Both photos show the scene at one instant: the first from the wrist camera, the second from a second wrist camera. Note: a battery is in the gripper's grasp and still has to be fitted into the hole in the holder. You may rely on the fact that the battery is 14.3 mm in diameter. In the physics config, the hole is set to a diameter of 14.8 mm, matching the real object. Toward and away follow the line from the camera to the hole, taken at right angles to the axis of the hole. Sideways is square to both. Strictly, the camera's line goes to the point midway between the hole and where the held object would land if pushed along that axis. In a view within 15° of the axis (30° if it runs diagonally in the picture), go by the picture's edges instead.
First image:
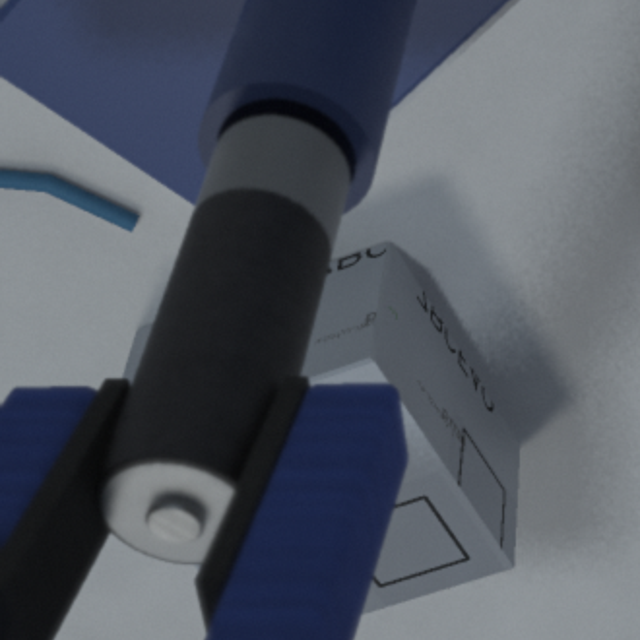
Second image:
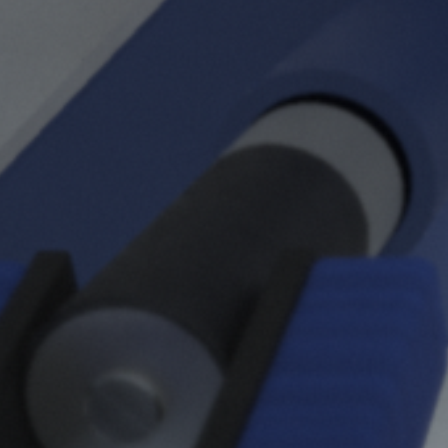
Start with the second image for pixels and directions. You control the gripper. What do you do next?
It's lined up and straight, so push it straight in.
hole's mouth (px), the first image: (287, 155)
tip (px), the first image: (283, 168)
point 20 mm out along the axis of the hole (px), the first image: (250, 275)
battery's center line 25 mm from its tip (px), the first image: (235, 324)
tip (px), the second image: (317, 186)
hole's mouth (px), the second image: (324, 178)
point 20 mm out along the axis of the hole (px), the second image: (262, 248)
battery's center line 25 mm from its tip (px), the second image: (235, 280)
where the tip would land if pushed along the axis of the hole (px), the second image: (324, 178)
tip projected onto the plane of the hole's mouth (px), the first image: (287, 155)

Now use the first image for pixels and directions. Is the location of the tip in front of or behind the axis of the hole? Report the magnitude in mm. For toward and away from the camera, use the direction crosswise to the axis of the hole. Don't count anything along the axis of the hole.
0 mm
